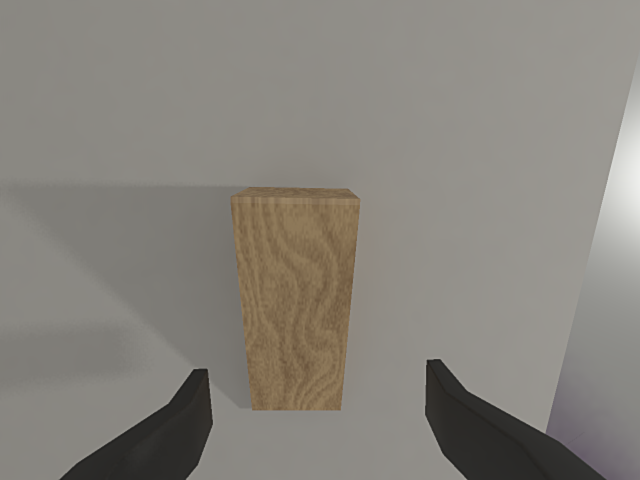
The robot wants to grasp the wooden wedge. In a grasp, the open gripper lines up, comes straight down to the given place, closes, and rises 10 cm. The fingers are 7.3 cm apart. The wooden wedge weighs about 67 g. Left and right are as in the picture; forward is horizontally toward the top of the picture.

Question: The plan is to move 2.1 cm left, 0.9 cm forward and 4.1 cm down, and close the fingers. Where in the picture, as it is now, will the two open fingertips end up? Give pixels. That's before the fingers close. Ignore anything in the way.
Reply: (183, 323) and (351, 316)

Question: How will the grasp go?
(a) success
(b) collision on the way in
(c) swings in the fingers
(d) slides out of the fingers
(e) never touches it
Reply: a

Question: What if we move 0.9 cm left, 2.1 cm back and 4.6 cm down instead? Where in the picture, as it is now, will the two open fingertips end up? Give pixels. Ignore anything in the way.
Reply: (217, 381) and (376, 374)

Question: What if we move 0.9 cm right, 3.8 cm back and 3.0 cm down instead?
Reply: (252, 434) and (421, 427)

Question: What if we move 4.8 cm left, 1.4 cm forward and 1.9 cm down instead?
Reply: (93, 336) and (288, 328)
